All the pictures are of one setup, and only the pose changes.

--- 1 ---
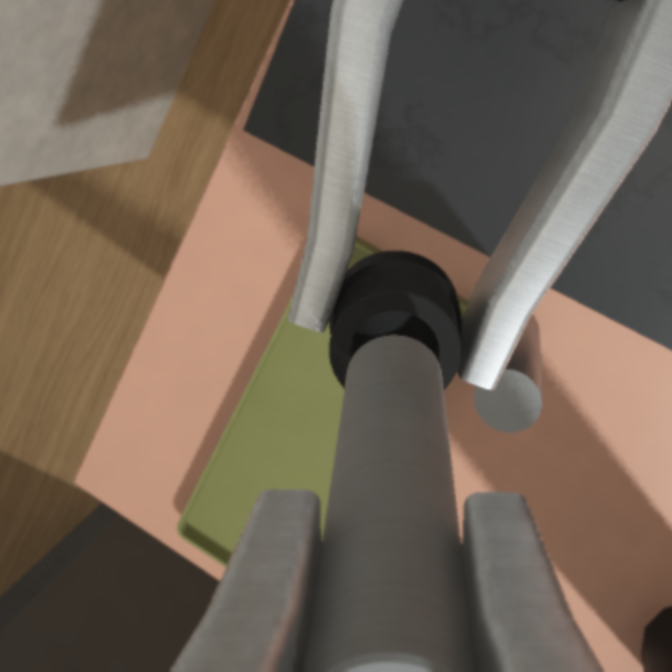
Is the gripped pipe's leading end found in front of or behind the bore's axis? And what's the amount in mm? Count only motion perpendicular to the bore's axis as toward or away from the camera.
0.0 mm
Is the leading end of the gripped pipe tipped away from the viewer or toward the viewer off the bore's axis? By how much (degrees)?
0 deg

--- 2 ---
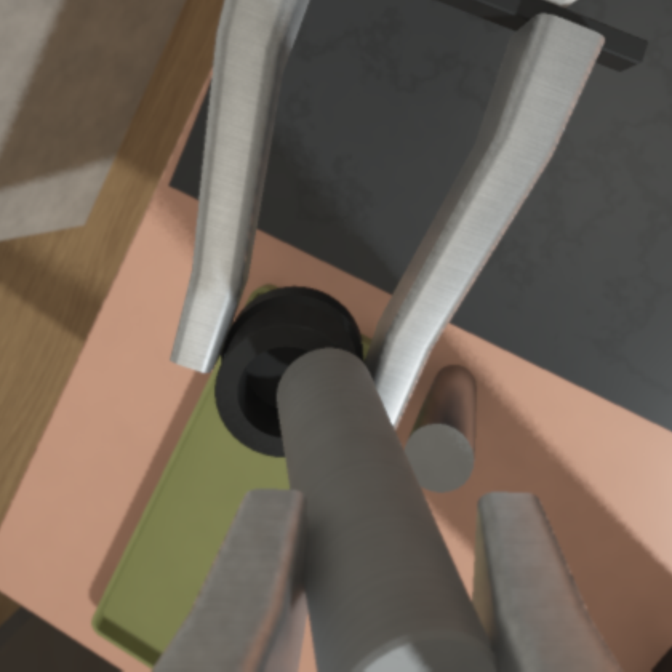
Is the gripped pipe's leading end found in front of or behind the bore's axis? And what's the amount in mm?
1.8 mm in front
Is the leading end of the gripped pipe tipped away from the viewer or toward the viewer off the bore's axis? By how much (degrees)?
1 deg toward

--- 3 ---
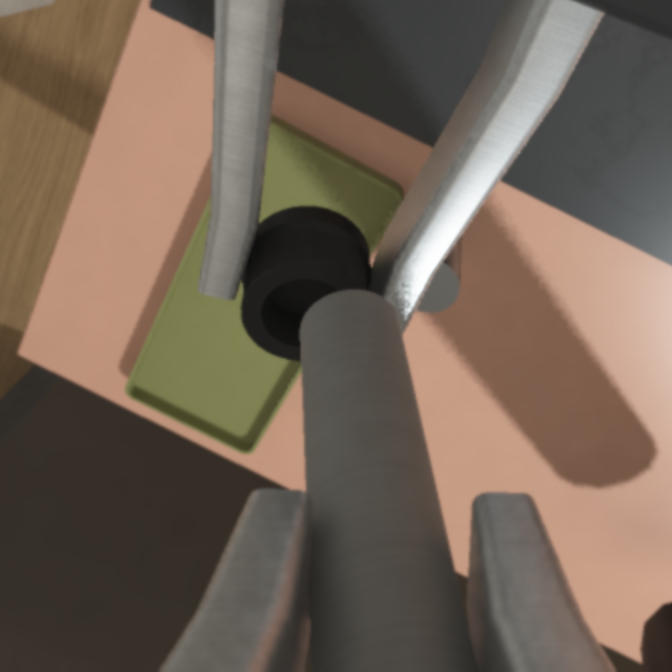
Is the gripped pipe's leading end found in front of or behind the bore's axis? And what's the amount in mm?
12.3 mm in front
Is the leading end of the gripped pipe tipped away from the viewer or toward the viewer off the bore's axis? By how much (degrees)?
0 deg

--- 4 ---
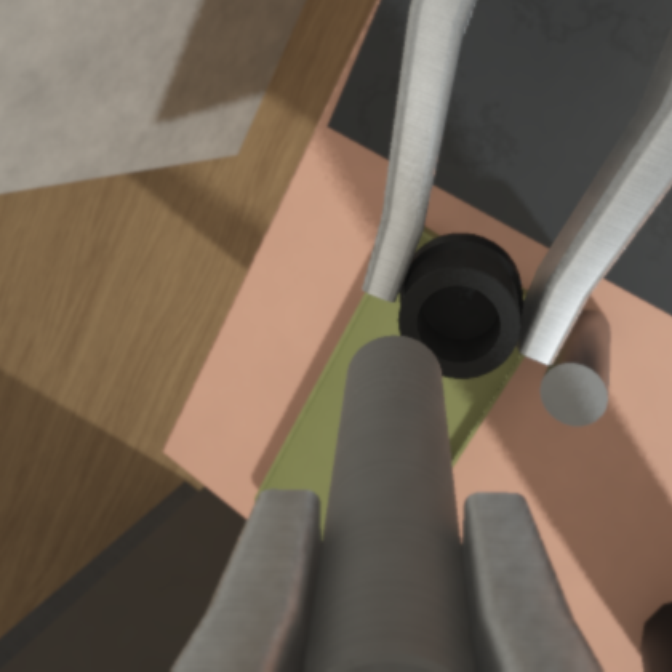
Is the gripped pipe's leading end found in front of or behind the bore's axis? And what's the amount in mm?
2.4 mm behind

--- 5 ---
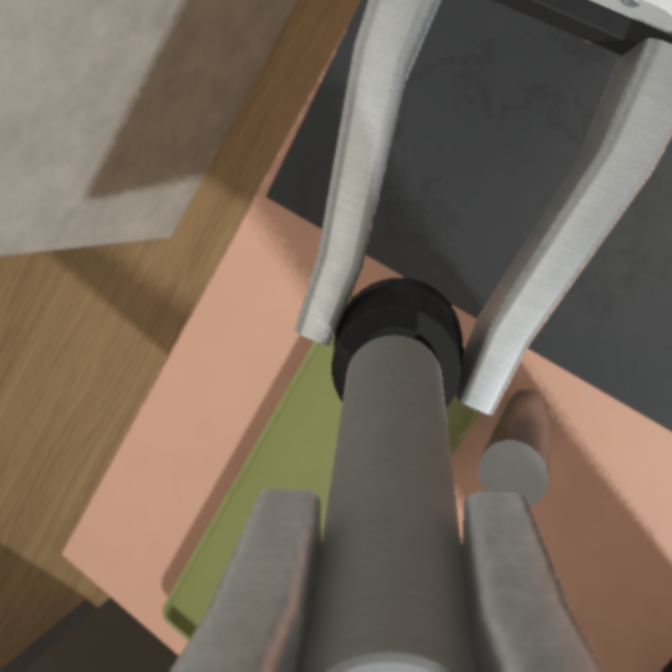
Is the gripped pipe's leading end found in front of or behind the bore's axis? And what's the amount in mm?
3.3 mm in front
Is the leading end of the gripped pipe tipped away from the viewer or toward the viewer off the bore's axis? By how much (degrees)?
8 deg toward

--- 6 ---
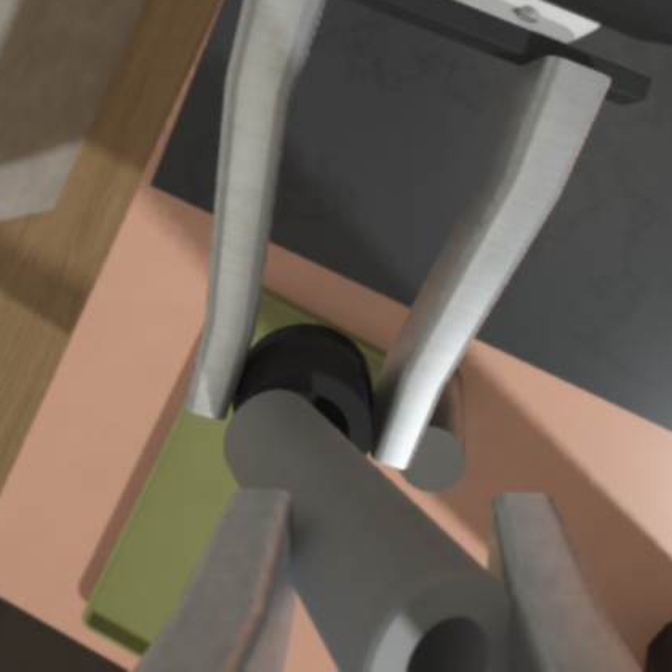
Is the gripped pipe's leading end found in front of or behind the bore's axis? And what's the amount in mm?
2.0 mm in front
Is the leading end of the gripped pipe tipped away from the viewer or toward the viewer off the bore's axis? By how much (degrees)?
12 deg away

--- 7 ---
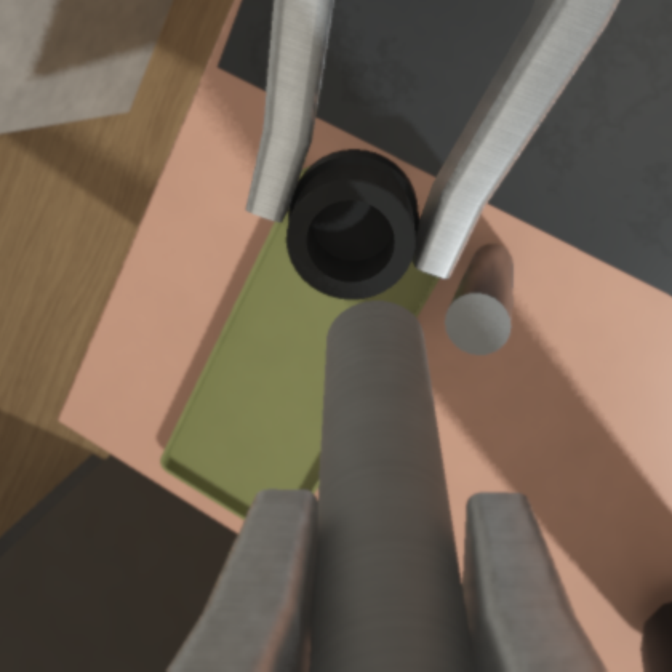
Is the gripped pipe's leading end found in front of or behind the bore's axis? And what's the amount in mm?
12.0 mm behind
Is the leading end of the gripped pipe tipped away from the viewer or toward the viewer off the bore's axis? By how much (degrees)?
8 deg toward
